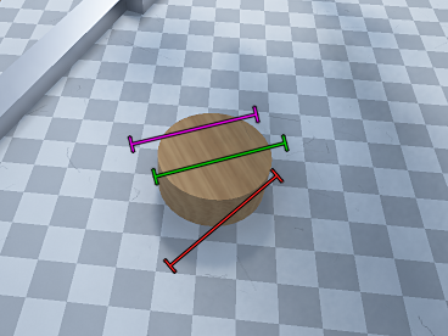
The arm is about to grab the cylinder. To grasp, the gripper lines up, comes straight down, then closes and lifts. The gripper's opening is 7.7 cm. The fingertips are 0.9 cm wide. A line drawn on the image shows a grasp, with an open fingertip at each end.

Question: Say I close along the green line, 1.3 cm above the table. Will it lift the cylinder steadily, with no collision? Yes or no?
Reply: Yes
